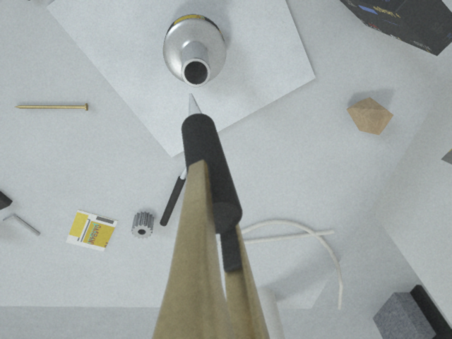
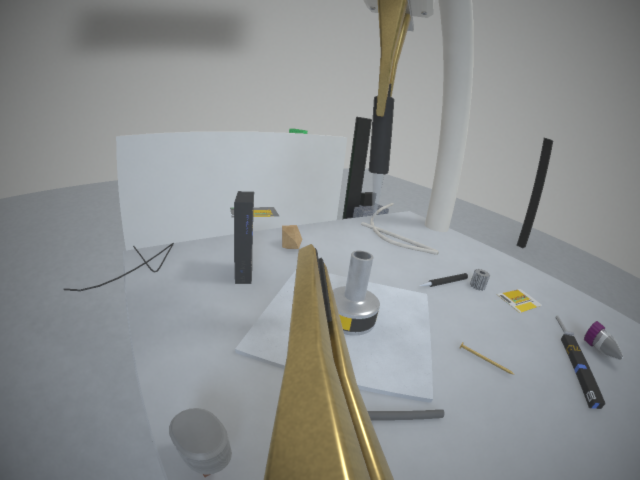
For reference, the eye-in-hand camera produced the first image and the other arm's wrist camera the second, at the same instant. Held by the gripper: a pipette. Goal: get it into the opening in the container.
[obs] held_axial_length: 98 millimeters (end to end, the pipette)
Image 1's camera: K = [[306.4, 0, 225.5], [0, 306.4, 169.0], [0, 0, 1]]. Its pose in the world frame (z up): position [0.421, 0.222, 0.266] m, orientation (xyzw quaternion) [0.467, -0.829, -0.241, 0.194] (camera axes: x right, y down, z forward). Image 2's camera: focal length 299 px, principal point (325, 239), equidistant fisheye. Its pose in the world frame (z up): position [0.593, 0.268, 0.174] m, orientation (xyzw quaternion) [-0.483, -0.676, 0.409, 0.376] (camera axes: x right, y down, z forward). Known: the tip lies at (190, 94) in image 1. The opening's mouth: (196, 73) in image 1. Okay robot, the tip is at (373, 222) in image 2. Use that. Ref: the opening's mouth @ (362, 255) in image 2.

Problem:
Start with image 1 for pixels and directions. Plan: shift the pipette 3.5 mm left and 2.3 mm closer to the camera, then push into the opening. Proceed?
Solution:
No. That move goes the wrong way. Swing the pipette's tail end 5 deg left, pivoting on its tip. Move the pipette 3.5 mm right and 2.3 mm closer to the camera. Then guide it straight in.

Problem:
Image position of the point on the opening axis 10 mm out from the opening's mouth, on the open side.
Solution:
(196, 78)

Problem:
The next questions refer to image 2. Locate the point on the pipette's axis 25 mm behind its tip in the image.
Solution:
(376, 191)

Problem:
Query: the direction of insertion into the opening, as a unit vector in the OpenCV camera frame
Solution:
[-0.11, 0.92, 0.38]

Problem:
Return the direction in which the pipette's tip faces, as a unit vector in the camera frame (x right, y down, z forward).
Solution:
[-0.06, 0.94, 0.33]

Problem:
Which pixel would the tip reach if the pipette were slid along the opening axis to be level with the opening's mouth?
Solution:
(367, 256)

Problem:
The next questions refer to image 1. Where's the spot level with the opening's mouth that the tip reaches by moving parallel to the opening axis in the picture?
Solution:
(190, 76)
